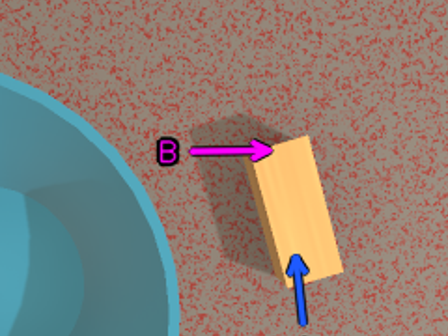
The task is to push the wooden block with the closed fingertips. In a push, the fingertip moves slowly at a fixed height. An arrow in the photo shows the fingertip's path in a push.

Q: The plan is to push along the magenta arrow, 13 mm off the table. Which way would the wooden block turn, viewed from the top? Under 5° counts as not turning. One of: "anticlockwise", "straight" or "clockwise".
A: clockwise
